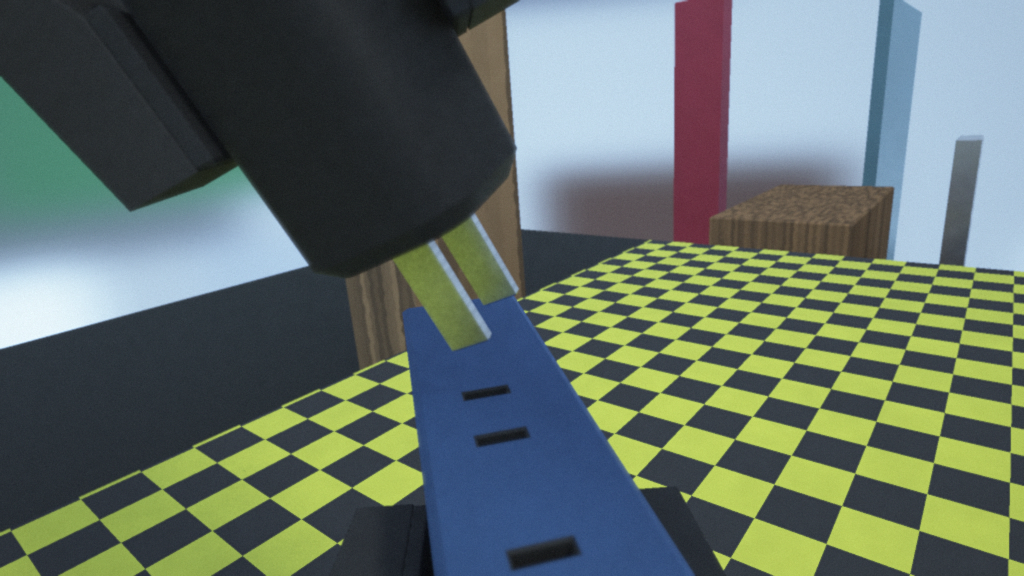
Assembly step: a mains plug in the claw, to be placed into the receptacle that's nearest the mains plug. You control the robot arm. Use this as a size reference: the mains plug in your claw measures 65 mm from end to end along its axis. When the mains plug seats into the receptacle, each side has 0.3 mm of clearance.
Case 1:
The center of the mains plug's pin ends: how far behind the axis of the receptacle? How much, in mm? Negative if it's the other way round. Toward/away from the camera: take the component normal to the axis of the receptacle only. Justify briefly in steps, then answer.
Tip at (488, 320), receptacle at (493, 413)
Gap along the axis ≈ 13.5 mm
Pushed straight in, it lands at (495, 398)
Its miss has a component of 14.4 px away from the viewer
Scale that way ≈ 3.44 px/mm
Offset = 14.4 / 3.44 = 4.2 mm
So: 4.2
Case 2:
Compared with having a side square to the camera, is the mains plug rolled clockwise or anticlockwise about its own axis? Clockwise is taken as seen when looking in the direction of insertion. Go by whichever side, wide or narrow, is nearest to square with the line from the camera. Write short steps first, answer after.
Across its tip, its midline runs from (471, 326) to (505, 314)
Square to the camera, that would run from (470, 331) to (506, 309)
So it's rolled about 35° clockwise
So: Clockwise
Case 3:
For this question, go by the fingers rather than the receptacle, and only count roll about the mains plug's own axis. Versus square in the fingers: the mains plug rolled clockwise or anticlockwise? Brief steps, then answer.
Across its tip, its midline runs from (471, 326) to (505, 314)
Square in the fingers, that would run from (470, 330) to (506, 310)
So it's rolled about 27° clockwise
So: Clockwise
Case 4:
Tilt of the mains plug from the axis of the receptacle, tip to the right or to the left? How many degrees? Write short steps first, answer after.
Tip at (488, 320)
30 mm back along its center line: (377, 140)
If it were straight, that would be at (470, 112)
The difference has a component of 96.1 px to the left
At about 7.56 px/mm, that's 96.1 / 7.56 = 12.7 mm
Its back end leans asin(12.7 / 30) = 25° that way, so its tip points to the right
So: 25 degrees right
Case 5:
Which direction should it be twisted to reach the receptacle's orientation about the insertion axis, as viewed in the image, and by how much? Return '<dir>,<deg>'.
counterclockwise,33
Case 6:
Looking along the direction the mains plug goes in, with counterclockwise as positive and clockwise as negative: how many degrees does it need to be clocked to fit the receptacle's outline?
33°
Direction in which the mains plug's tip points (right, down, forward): [0.48, 0.82, 0.31]
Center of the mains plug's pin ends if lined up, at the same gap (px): (486, 332)
